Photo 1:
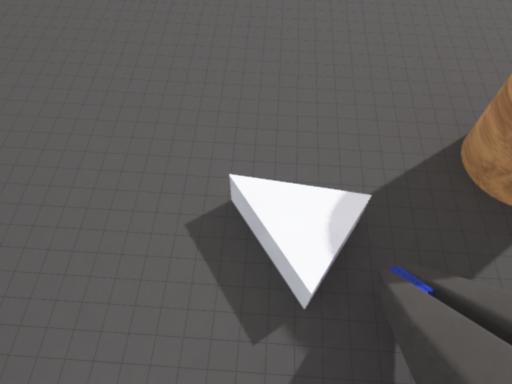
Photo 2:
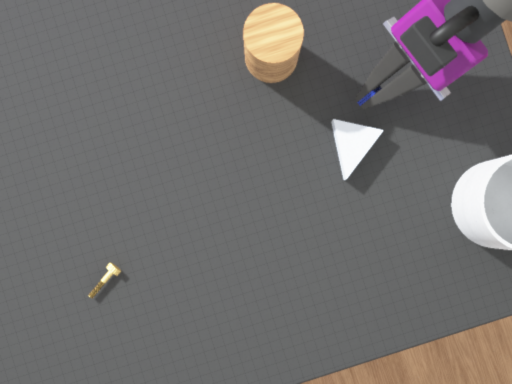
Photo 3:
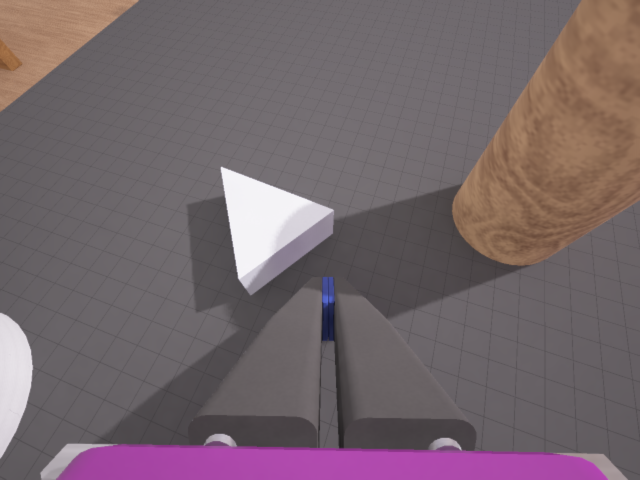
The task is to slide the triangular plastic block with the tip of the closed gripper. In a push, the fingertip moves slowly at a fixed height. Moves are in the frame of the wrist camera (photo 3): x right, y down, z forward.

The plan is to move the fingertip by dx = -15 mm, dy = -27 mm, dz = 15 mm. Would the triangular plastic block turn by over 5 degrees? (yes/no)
yes

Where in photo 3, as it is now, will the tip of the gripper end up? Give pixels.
(296, 232)

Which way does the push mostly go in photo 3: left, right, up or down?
up

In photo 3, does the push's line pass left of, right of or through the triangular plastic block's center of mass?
Right of it

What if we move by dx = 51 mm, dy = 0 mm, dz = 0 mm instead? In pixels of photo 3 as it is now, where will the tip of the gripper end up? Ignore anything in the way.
(444, 293)
